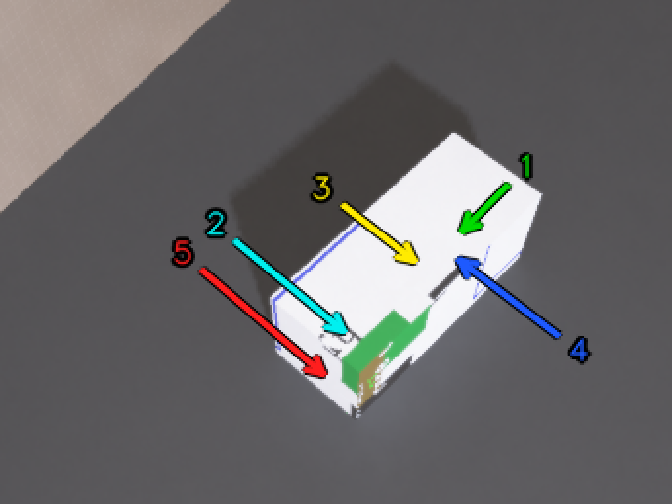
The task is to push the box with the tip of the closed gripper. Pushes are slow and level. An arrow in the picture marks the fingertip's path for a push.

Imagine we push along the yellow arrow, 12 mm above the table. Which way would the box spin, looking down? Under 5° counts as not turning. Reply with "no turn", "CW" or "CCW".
CW
